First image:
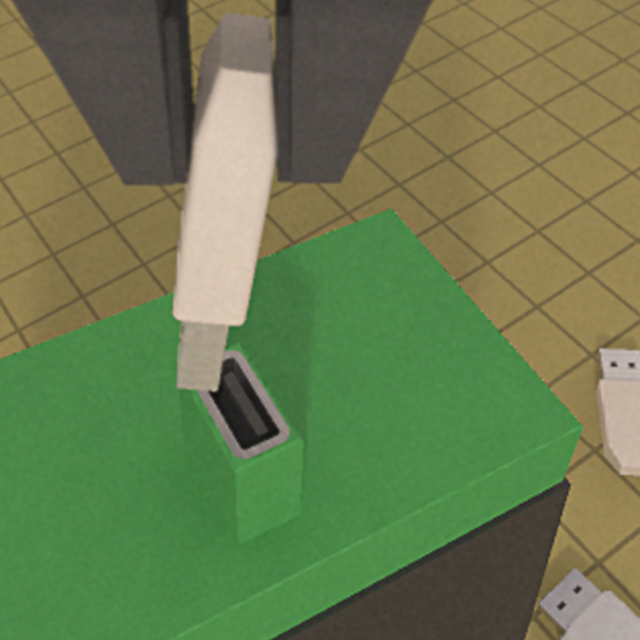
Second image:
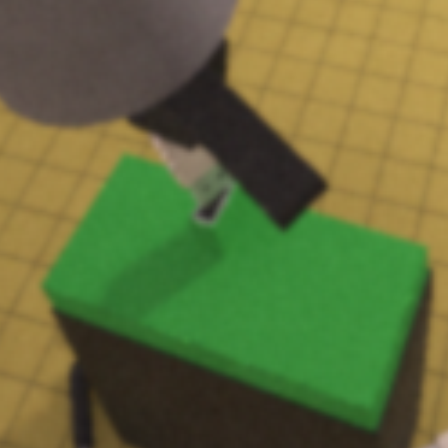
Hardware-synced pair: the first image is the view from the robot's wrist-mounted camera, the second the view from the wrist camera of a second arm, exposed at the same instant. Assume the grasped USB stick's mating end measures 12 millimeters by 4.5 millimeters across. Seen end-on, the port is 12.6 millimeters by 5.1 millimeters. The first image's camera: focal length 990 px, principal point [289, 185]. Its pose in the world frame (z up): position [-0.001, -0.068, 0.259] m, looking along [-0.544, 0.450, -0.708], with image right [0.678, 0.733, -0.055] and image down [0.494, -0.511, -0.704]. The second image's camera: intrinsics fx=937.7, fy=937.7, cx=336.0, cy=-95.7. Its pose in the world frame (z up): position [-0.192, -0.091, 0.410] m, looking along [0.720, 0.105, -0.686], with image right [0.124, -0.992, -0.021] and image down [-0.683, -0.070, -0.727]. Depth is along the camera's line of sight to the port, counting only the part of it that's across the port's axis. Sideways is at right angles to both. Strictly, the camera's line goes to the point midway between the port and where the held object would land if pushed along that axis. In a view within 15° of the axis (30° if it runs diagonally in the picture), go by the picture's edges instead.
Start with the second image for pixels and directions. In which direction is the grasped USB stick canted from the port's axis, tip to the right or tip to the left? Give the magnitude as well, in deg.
right, 7°
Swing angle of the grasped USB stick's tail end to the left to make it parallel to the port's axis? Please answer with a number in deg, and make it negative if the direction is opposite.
-7
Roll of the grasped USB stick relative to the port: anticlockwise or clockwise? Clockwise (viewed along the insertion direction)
clockwise
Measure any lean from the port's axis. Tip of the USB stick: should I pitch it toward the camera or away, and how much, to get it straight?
Away, 7°
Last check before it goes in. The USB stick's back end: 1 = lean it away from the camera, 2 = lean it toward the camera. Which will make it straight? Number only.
2
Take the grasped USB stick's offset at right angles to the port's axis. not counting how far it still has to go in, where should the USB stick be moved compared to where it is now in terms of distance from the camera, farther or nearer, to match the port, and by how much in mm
farther, 3.8 mm
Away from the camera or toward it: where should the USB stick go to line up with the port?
Away from it
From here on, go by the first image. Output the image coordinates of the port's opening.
[238, 402]
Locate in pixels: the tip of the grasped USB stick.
[198, 348]
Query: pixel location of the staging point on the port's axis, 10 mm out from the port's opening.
[236, 350]
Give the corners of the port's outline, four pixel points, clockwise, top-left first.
[196, 371], [233, 356], [281, 433], [242, 451]
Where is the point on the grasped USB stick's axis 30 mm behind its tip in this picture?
[232, 131]
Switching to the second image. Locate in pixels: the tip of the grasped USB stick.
[215, 189]
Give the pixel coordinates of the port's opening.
[213, 200]
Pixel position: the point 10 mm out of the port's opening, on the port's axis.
[207, 181]
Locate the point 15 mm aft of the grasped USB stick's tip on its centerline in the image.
[198, 157]
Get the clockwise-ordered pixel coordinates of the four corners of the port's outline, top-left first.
[215, 180], [230, 184], [211, 221], [196, 216]
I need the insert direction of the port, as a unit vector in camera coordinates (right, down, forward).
[0.10, 0.74, 0.66]
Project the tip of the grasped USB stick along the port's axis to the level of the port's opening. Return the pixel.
[222, 209]
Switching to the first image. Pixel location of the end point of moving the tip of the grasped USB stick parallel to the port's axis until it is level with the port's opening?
[202, 404]
